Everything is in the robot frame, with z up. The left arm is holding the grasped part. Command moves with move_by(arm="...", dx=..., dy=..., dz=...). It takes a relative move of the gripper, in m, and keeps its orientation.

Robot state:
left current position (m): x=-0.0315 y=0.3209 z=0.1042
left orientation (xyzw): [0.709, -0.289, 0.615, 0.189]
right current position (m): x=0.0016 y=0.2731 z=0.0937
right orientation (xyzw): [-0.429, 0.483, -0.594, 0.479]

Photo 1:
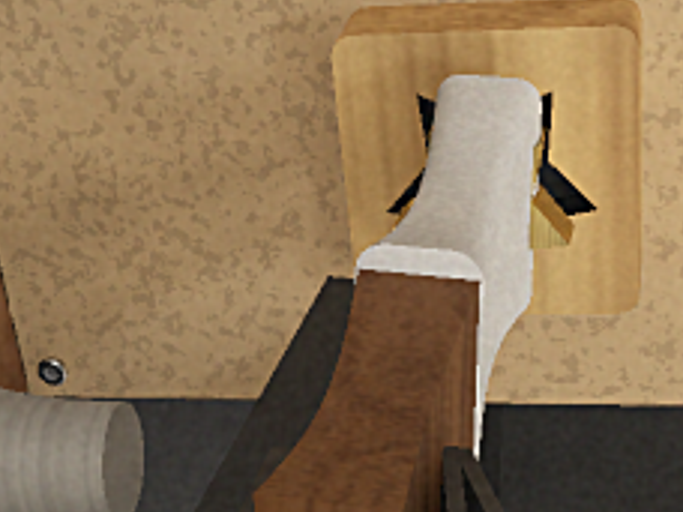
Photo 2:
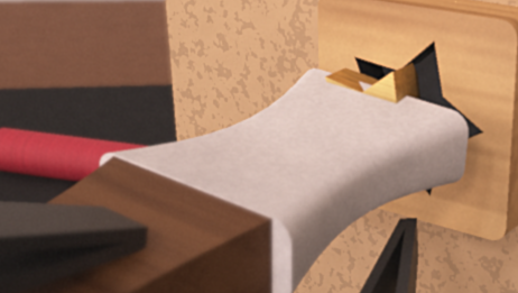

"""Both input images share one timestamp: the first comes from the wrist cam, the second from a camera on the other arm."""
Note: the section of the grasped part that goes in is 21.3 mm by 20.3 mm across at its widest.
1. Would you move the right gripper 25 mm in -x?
move_by(arm="right", dx=-0.0250, dy=0.0000, dz=0.0000)
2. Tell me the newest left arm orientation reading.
[0.709, -0.289, 0.615, 0.189]
